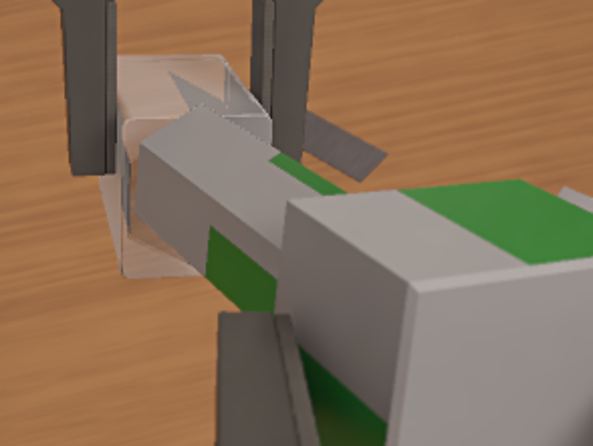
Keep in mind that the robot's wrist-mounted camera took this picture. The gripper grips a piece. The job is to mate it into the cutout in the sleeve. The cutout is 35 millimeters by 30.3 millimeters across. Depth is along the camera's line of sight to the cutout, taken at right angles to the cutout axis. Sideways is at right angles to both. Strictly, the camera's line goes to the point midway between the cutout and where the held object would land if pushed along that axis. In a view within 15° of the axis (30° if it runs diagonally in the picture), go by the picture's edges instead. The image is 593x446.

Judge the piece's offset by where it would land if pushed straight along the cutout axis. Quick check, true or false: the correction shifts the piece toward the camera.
False
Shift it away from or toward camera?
Away
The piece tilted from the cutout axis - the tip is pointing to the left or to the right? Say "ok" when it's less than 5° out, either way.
Left
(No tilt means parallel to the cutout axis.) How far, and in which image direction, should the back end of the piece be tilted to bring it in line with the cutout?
15° to the left
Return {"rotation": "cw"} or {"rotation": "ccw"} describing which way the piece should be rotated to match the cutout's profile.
{"rotation": "ccw"}
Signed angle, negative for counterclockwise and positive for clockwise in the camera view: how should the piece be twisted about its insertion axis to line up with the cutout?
-4°
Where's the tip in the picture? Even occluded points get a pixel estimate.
(195, 173)
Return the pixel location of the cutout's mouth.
(196, 198)
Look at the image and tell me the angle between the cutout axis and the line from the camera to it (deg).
24
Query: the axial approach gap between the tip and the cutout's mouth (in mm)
11.4
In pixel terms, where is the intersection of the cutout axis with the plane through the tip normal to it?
(205, 217)
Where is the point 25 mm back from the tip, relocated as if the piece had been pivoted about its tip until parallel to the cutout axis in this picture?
(217, 219)
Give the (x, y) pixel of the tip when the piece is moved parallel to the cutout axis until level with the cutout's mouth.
(186, 155)
